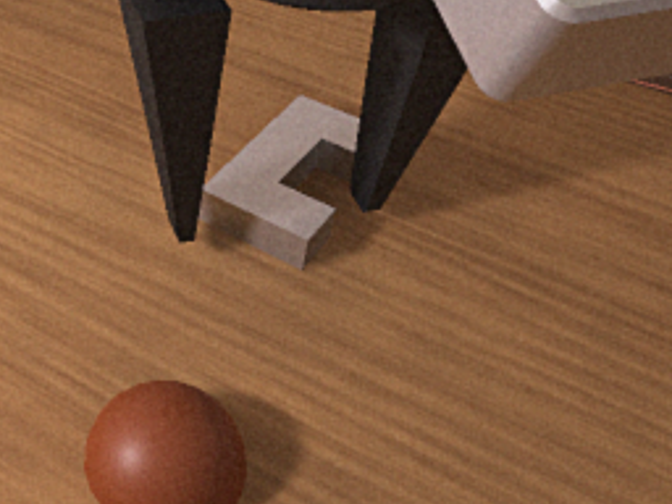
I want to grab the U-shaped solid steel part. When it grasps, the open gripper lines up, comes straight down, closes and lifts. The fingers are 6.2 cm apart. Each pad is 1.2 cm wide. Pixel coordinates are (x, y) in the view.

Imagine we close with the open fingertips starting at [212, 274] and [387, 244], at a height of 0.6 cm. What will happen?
It slips out as the fingers close.
